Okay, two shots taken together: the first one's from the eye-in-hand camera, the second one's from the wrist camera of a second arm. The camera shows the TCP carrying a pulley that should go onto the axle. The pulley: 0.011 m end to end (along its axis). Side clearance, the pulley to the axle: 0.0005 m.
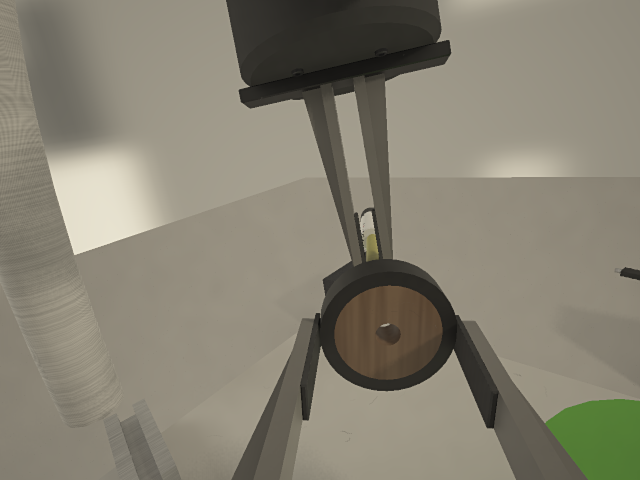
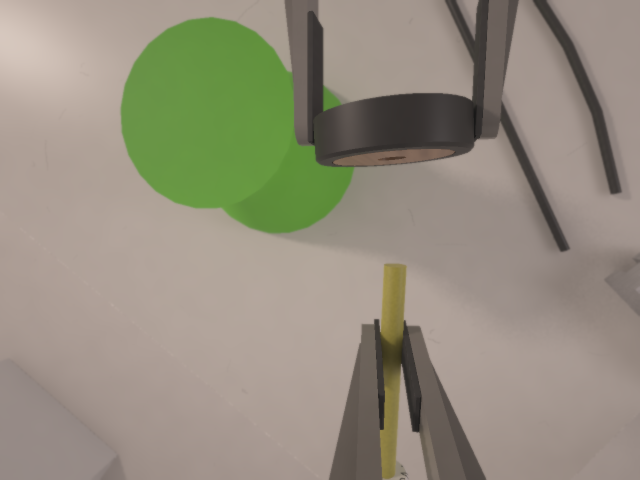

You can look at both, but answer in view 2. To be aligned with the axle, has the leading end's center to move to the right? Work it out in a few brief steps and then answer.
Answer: Leading end at [391, 158], axle at [395, 265]
Gap along the axis ≈ 28.3 mm
Pushed straight on, it lands at [386, 267]
Its miss has a component of 8.7 px to the left
Scale that way ≈ 3.78 px/mm
Offset = 8.7 / 3.78 = 2.3 mm
Answer: Yes
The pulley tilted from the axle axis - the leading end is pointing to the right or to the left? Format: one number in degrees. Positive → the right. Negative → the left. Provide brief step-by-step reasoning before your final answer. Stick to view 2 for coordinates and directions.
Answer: Leading end at [391, 158]
10 mm back along its center line: [390, 118]
If it were straight, that would be at [393, 118]
The difference has a component of 3.7 px to the left
At about 4.01 px/mm, that's 3.7 / 4.01 = 0.9 mm
Its rear end leans asin(0.9 / 10) = 5° that way, so its leading end points to the right
Answer: 5
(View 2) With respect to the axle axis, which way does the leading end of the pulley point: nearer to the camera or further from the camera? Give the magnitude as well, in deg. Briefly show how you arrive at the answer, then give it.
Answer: If it were straight, the pulley would be seen about 96° from end-on
It's seen about 96° from end-on
Its rear end leans 96 - 96 = 0°
Answer: 0°
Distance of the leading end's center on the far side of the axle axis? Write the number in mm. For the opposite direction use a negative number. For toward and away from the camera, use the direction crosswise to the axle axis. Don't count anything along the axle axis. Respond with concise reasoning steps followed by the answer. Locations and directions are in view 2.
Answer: View 2: leading end at [391, 158], axle at [395, 265]
View 1: leading end at [383, 316], axle at [374, 288]
Let g be the gap along the axis, d the offset away from view 2's camera, and s the offset to the right in view 2
s ≈ -2.3 mm
In view 2 it looks 27.2 mm out along the axis: 0.98 g + 0.18 d = 27.2
In view 1 it looks 8.9 mm out along the axis: 0.43 g + 0.9 d + 0.03 s = 8.9
Solving: g = 28.4 mm, d = -3.6 mm
Answer: -3.6
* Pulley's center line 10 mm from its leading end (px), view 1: [387, 333]
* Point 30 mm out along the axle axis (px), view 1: [376, 329]
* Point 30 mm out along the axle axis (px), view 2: [401, 153]
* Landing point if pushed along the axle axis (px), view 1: [379, 279]
